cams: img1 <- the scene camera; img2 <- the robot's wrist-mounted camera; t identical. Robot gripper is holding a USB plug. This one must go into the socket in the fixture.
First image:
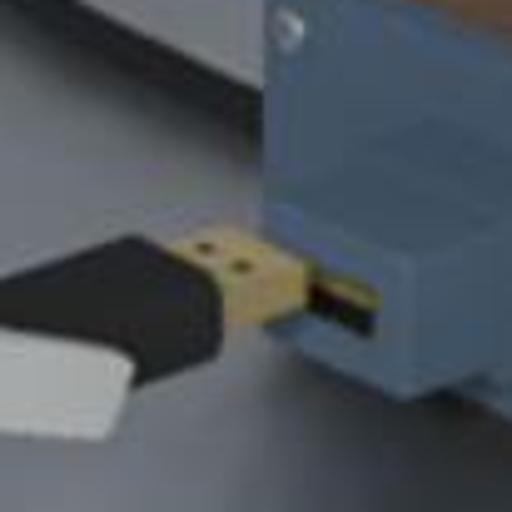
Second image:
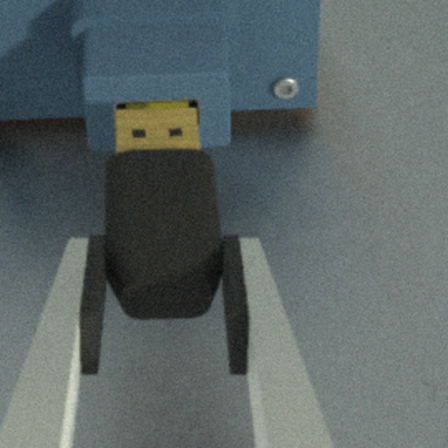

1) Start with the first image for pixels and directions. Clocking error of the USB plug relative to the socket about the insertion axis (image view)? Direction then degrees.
CW 2 deg
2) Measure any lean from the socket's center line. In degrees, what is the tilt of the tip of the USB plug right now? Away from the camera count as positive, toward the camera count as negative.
+2°
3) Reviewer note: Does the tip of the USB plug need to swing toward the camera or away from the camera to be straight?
The tip needs to swing 2° toward the camera.
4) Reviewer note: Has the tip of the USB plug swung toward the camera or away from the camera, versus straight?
The tip has swung 2° away from the camera.
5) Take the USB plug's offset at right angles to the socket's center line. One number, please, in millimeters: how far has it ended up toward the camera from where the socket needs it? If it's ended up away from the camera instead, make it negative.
+3.0 mm
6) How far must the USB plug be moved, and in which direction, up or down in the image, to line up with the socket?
5.3 mm down
